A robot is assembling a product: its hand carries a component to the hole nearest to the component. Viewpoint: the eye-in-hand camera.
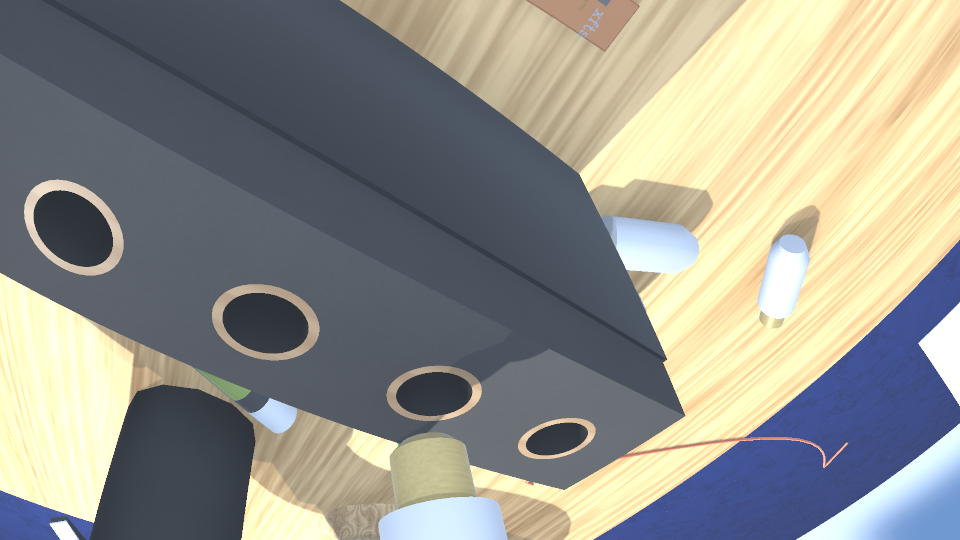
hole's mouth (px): [434, 395]
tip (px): [426, 444]
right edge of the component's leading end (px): [452, 440]
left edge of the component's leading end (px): [399, 448]
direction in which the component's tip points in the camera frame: [-0.20, -0.73, 0.65]
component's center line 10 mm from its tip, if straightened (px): [430, 494]

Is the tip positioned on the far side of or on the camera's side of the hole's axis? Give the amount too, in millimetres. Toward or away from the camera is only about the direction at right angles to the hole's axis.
1 mm to the far side

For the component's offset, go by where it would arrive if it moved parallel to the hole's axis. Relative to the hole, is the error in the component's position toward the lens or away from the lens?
Away from the lens

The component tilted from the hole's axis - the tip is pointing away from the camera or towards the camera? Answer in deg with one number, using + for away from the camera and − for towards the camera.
-6
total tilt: 7°
